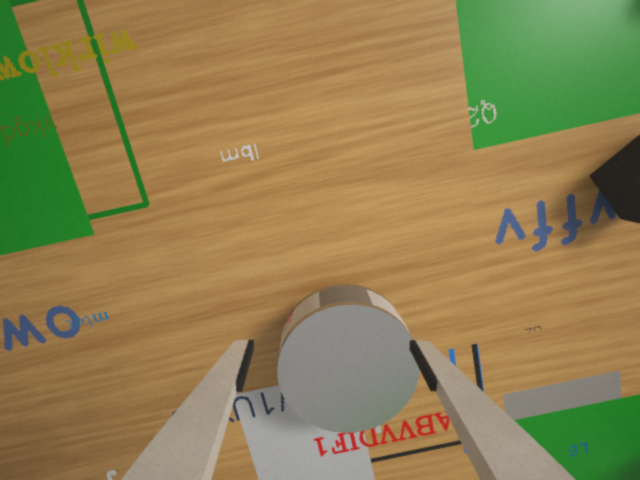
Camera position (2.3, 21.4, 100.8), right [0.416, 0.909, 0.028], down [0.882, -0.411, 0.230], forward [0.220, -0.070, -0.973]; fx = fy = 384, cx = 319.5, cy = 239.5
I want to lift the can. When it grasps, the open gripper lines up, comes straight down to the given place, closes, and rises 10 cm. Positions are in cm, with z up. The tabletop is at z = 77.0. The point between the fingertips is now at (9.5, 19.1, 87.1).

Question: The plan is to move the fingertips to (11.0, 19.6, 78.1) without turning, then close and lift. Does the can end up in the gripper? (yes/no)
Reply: no

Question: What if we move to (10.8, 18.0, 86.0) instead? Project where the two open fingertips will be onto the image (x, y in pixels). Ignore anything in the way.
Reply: (248, 366) and (390, 366)

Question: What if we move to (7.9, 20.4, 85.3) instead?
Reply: (271, 279) and (413, 280)
